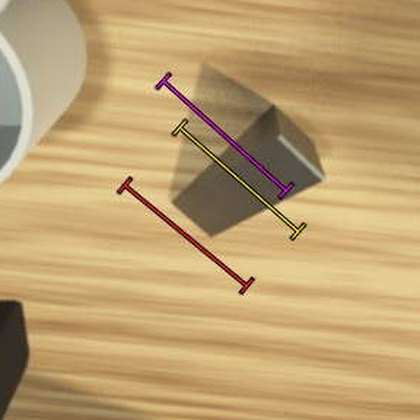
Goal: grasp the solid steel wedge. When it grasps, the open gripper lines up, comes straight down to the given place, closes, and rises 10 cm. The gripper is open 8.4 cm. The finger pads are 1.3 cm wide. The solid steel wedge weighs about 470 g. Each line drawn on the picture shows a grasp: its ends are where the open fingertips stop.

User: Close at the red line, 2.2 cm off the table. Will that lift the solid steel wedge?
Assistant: No.
